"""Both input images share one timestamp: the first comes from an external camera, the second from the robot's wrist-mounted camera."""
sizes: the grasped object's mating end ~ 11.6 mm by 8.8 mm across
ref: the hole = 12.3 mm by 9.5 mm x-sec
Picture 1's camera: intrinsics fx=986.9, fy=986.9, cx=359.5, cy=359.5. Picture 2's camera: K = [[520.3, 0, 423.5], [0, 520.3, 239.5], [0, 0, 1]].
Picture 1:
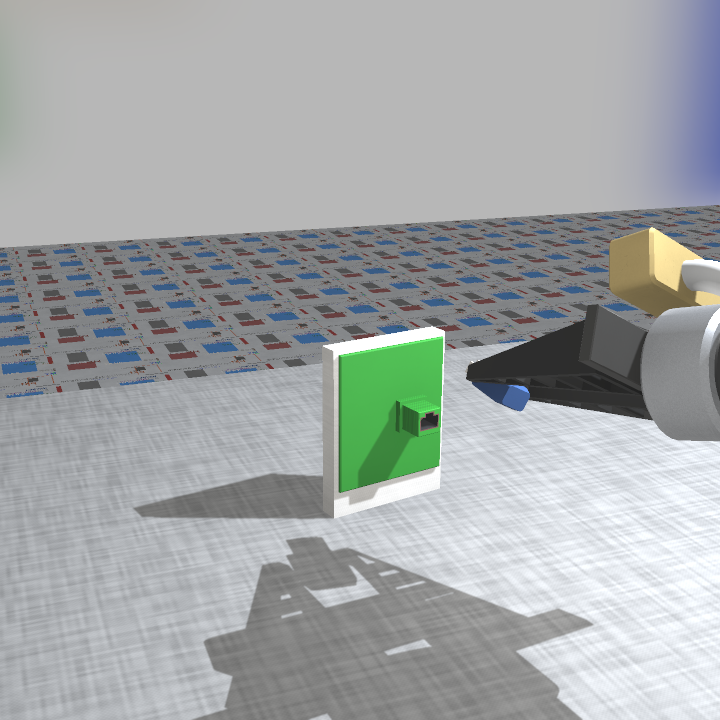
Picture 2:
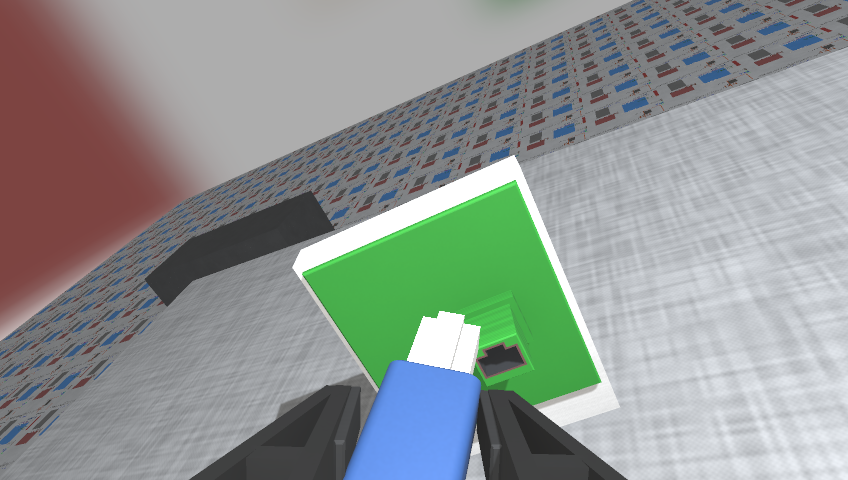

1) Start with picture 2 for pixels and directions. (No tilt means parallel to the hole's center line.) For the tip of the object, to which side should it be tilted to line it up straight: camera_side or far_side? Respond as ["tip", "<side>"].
["tip", "far_side"]
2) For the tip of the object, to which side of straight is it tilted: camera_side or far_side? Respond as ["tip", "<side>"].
["tip", "camera_side"]
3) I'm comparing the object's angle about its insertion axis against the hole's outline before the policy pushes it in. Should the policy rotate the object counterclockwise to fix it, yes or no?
Yes.
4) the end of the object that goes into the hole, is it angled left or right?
right
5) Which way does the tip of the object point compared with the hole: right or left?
Right
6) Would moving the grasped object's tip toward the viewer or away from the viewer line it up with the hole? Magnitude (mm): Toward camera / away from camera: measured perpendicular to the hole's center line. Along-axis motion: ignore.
away, 41 mm
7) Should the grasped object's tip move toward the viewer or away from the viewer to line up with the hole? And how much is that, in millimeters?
away, 41 mm
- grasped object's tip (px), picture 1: (475, 370)
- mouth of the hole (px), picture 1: (429, 422)
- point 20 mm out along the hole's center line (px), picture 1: (450, 433)
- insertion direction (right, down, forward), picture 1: [-0.55, -0.25, 0.80]
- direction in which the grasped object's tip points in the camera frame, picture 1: [-0.31, -0.29, 0.90]
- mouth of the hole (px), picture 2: (501, 361)
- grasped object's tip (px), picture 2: (451, 332)
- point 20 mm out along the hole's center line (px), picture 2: (510, 410)
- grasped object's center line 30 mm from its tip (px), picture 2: (412, 463)
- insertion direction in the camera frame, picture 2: [0.01, -0.44, 0.90]
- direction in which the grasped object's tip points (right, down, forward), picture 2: [0.24, -0.54, 0.81]
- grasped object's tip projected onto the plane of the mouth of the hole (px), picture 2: (446, 247)
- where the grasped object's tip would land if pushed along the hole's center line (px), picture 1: (433, 352)
